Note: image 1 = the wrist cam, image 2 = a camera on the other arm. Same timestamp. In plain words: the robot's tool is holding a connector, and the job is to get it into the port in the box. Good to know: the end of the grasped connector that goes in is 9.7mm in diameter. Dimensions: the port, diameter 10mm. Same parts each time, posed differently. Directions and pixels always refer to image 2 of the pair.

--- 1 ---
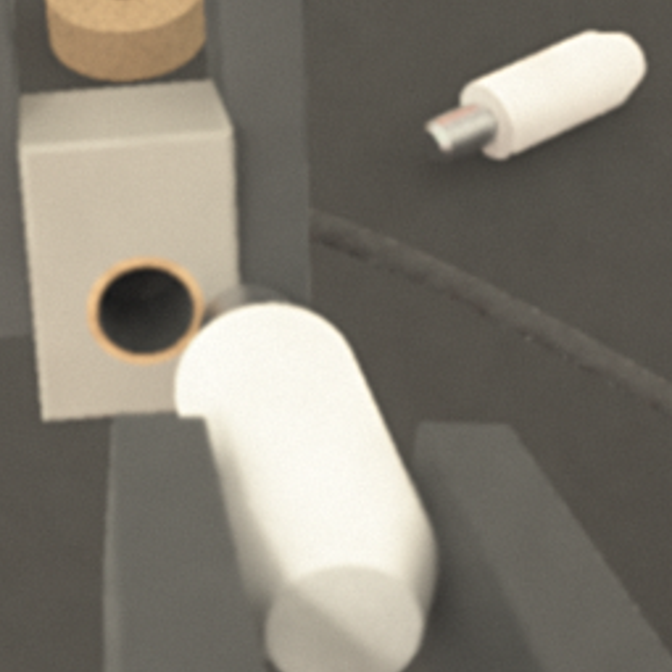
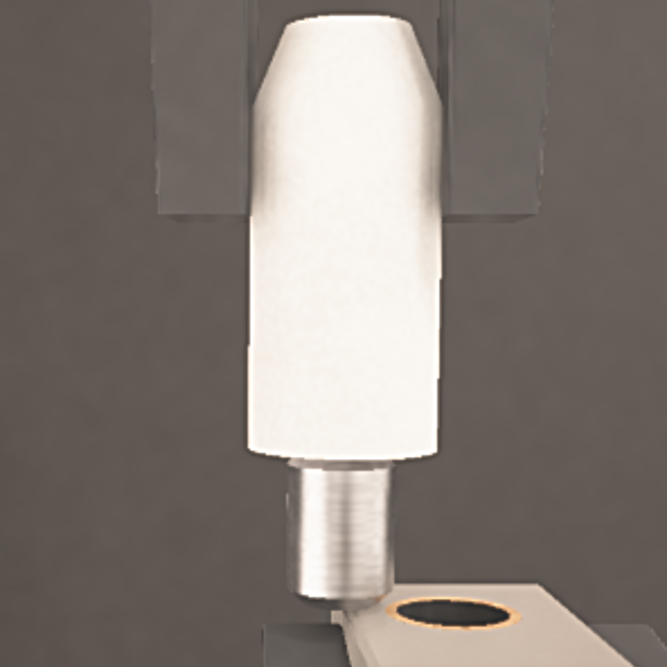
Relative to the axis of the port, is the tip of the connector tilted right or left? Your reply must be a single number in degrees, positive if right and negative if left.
0.0
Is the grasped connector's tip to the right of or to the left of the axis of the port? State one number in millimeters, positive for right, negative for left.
-10.0
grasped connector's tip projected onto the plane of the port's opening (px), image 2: (339, 607)
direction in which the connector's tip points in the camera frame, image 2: [0.00, 1.00, 0.10]
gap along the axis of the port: 0.5 mm

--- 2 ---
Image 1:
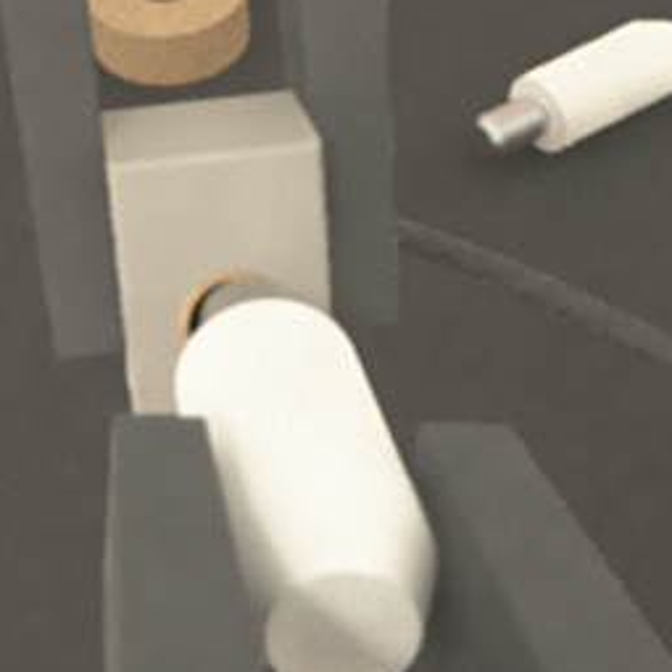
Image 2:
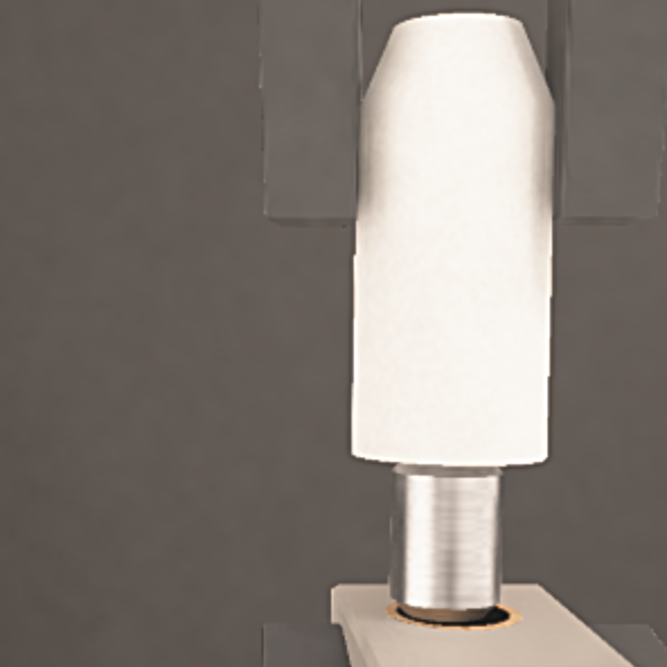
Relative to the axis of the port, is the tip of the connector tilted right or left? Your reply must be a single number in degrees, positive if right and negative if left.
0.0
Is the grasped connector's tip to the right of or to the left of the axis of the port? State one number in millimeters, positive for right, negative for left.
-0.8
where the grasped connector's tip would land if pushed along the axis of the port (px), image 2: (444, 616)
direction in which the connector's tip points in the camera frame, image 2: [-0.01, 1.00, 0.07]
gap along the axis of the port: 0.2 mm
